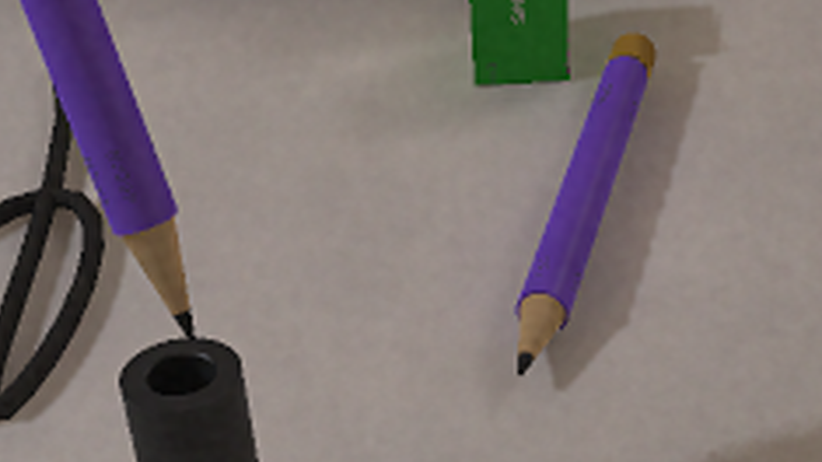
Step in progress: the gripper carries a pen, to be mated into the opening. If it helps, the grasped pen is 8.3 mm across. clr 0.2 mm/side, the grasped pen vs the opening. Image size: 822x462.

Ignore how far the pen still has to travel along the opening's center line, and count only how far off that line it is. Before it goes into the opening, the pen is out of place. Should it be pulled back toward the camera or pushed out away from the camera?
Pulled back
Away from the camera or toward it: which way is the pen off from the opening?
away
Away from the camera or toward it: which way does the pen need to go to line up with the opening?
toward
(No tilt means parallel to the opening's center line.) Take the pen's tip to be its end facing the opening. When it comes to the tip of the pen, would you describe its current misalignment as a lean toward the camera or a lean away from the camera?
Toward
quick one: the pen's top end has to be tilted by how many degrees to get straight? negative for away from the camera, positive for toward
+17°
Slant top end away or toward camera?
toward
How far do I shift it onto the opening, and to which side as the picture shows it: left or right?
2.2 mm to the left
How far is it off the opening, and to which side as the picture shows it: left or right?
2.2 mm to the right
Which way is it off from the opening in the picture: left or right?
Right
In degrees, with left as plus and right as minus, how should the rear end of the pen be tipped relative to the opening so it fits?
-10°
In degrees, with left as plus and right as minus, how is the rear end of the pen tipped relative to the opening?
+10°
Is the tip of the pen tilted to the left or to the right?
The tip is tilted to the right.
